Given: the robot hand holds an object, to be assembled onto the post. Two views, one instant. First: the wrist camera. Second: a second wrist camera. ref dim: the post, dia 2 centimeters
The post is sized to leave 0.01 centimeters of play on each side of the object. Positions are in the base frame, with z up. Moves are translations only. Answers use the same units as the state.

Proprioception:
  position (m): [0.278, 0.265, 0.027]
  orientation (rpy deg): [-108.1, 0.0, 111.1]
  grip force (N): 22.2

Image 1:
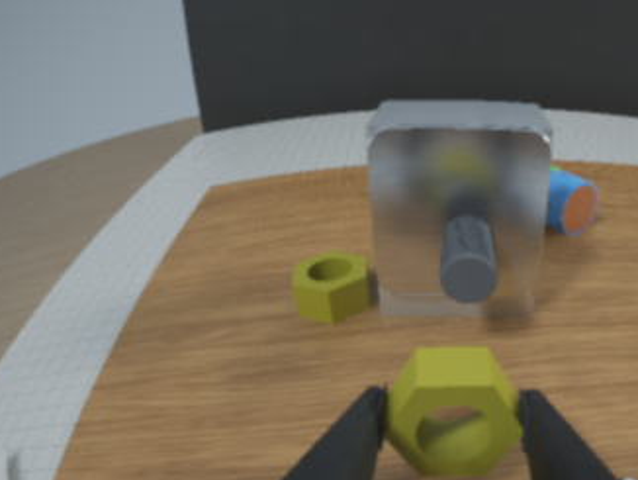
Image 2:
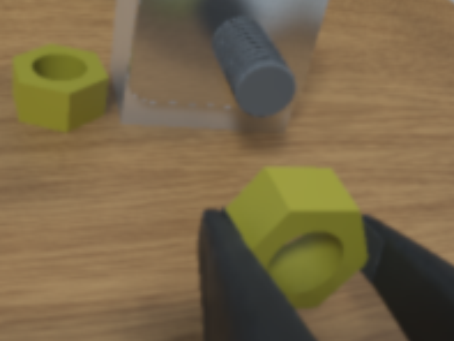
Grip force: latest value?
22.2 N
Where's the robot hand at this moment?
[0.278, 0.265, 0.027]
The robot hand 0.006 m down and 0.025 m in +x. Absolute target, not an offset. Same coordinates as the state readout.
[0.303, 0.265, 0.021]
